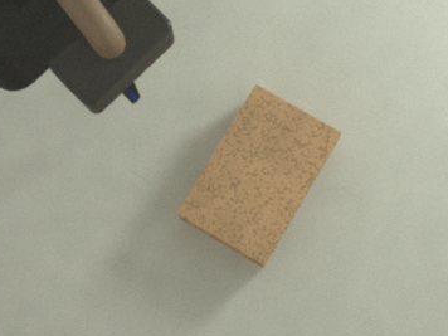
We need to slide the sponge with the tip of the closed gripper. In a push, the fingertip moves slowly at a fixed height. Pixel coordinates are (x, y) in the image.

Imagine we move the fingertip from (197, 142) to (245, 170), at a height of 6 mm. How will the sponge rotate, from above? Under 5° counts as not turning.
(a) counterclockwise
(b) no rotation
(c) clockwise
b
